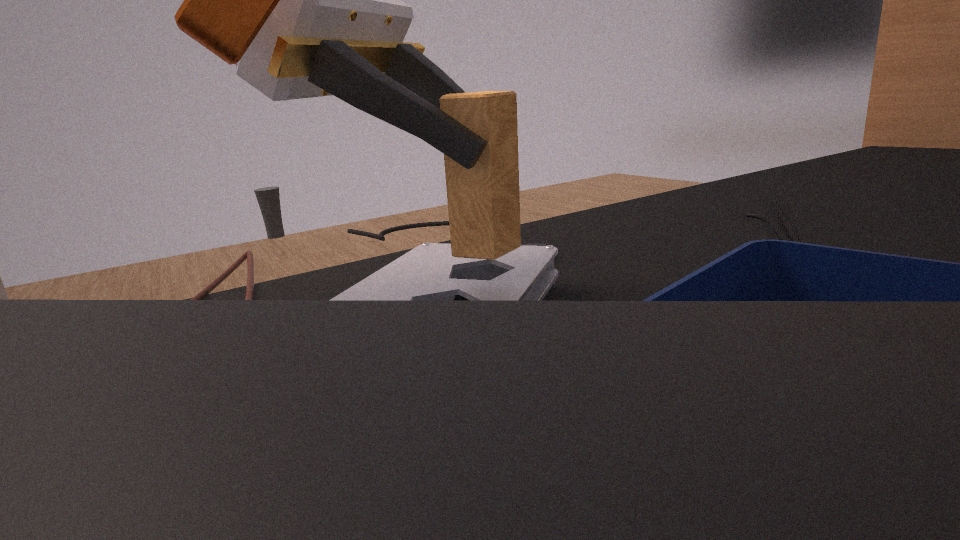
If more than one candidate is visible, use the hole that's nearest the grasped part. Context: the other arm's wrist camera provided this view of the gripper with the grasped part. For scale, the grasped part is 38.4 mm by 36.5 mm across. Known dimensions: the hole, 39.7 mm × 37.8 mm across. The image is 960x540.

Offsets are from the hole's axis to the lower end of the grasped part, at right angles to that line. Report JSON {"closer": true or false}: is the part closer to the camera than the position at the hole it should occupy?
{"closer": true}

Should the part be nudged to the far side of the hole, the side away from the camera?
Yes

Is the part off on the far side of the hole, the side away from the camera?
No

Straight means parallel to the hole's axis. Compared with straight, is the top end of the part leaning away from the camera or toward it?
Toward

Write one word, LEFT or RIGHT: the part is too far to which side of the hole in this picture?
RIGHT
